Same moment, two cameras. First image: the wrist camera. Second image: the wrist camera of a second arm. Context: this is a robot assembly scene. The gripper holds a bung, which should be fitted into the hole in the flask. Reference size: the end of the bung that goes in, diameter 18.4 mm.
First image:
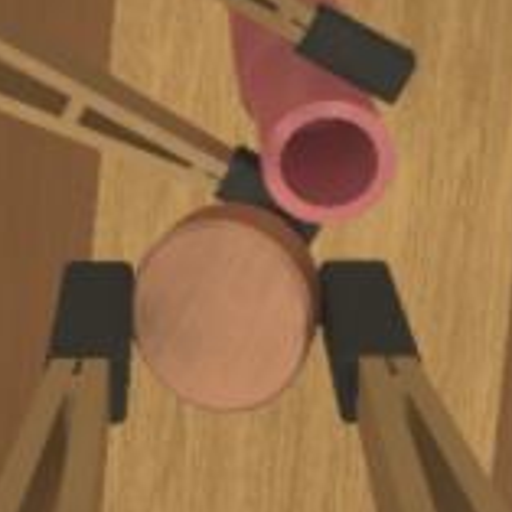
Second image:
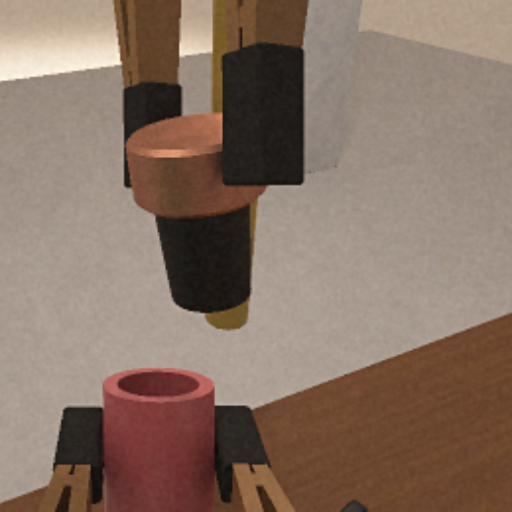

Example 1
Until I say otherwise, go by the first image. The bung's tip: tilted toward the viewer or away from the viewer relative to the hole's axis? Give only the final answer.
Away

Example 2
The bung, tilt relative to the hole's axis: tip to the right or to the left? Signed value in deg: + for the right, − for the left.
10

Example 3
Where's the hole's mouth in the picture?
x=329, y=162

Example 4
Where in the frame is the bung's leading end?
x=260, y=251

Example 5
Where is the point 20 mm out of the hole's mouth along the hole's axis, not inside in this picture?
x=345, y=217

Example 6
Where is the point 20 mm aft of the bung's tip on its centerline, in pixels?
x=238, y=286

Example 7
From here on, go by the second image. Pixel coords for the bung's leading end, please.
x=211, y=291

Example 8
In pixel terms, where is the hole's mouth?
x=158, y=383

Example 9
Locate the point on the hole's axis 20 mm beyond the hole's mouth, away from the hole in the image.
x=157, y=295

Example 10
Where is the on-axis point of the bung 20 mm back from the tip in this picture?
x=200, y=202

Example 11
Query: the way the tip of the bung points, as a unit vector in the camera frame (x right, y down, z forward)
[0.15, 0.91, 0.37]

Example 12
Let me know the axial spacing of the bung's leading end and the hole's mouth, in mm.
22.7

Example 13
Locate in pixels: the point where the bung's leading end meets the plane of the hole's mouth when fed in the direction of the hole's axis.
x=211, y=399

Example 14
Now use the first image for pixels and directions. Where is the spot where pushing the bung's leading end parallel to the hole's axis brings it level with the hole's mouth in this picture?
x=251, y=185
